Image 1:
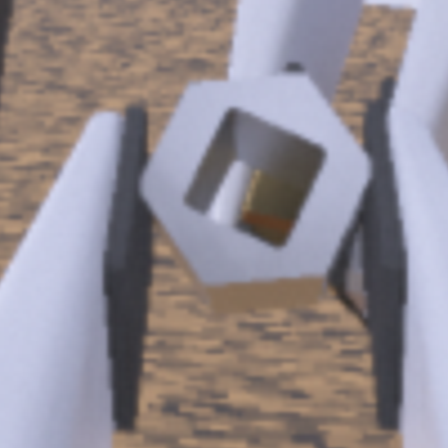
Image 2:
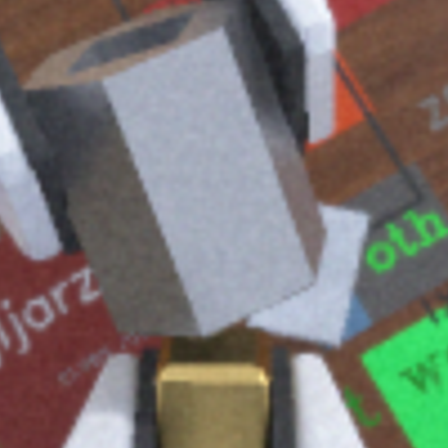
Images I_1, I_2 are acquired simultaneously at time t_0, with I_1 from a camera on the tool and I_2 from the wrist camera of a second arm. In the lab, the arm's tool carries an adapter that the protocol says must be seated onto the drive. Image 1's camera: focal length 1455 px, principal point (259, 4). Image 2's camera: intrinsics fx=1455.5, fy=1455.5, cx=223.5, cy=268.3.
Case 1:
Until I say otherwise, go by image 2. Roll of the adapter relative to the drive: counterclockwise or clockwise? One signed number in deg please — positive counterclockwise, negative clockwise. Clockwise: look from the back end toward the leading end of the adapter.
-8

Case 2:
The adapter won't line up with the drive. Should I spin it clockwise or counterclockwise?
Spin it 8° counterclockwise.

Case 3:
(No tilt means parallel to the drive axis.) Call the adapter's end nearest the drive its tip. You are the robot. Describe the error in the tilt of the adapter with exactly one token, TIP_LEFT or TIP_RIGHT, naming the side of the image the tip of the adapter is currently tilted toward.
TIP_RIGHT

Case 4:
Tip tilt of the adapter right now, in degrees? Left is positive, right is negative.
-20°

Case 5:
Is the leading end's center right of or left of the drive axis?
right

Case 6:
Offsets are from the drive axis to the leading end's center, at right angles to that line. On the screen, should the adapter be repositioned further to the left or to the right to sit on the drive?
It should be repositioned further to the left.

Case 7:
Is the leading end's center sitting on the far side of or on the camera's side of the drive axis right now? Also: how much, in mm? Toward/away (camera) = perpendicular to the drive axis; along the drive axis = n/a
far side, 5.2 mm

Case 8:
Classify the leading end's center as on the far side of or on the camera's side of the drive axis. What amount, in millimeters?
far side, 5.2 mm
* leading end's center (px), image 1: (257, 222)
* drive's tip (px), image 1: (289, 184)
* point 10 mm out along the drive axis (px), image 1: (258, 155)
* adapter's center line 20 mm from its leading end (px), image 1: (256, 183)
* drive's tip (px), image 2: (214, 345)
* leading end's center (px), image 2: (225, 285)
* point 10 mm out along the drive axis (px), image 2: (214, 236)
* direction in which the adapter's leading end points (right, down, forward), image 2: [0.34, 0.87, 0.35]
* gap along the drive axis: 3.4 mm
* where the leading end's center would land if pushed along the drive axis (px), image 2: (225, 319)
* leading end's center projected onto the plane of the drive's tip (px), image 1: (268, 230)
